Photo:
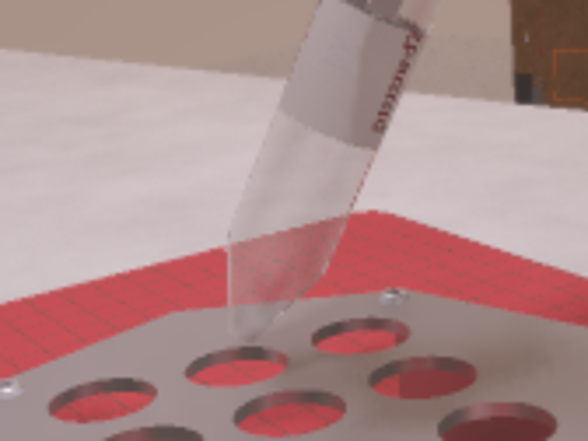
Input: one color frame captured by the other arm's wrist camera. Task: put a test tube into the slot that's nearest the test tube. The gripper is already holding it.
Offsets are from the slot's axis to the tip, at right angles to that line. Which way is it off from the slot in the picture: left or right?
Right
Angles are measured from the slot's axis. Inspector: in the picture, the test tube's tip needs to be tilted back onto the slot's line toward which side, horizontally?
Right
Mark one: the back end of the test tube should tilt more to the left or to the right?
left
